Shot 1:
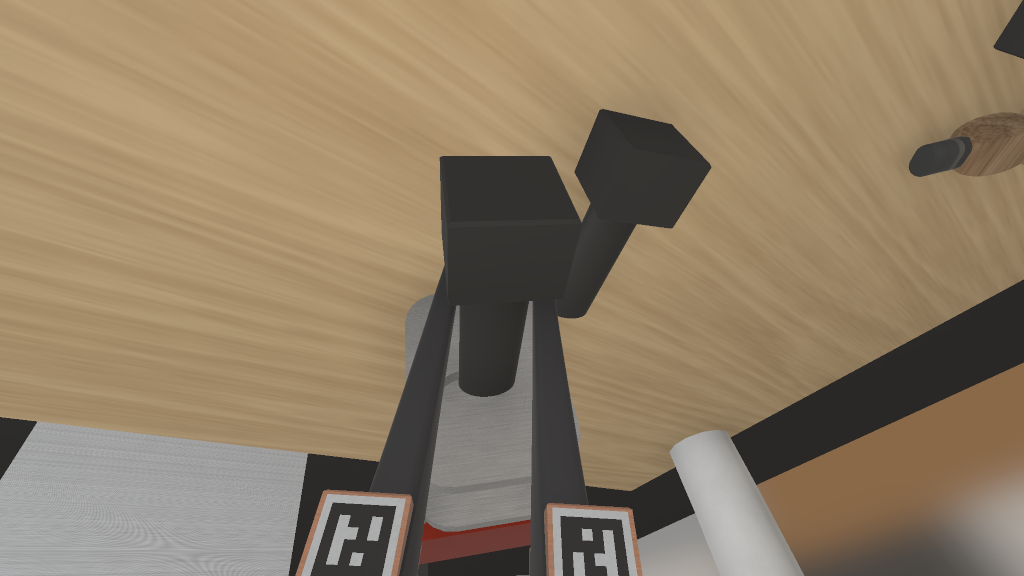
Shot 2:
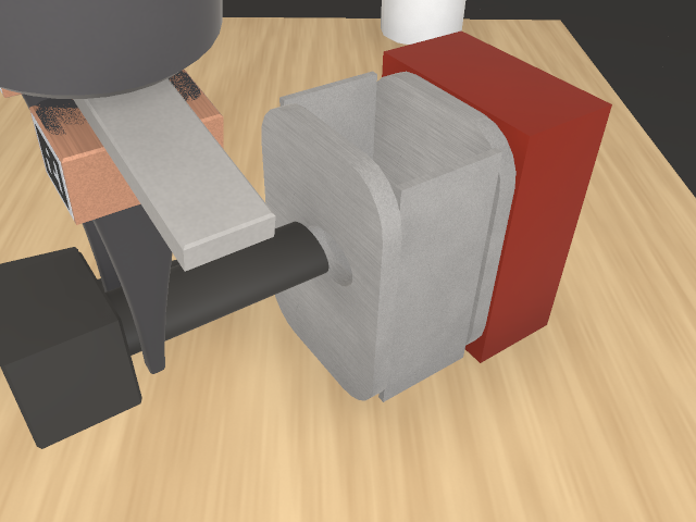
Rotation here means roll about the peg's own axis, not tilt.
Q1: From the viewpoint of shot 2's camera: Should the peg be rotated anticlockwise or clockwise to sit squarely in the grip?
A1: clockwise
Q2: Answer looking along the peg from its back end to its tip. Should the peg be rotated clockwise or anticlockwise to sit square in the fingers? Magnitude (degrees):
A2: 11° clockwise
